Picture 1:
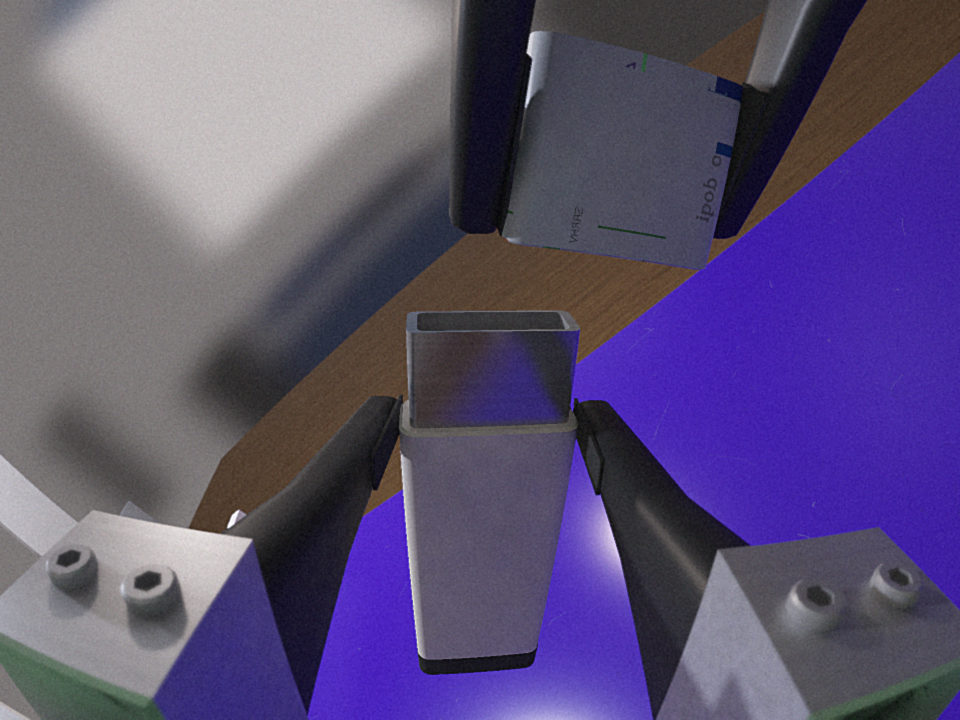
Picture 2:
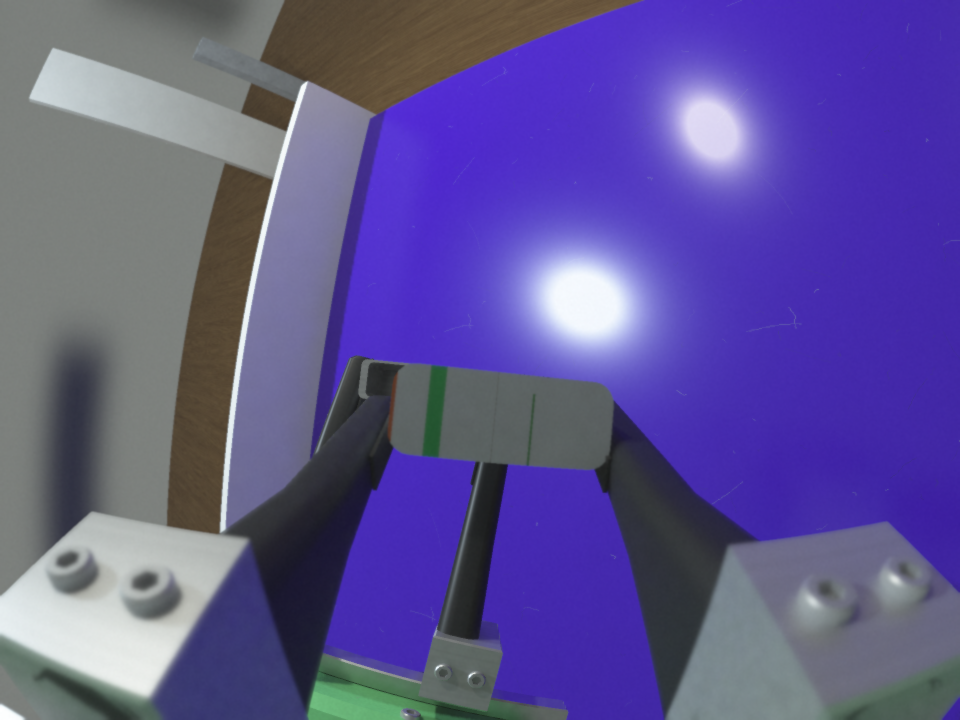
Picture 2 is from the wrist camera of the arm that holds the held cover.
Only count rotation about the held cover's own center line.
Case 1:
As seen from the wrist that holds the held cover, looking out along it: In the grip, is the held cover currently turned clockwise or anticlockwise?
clockwise
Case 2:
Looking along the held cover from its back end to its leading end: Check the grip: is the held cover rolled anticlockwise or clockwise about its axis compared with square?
clockwise
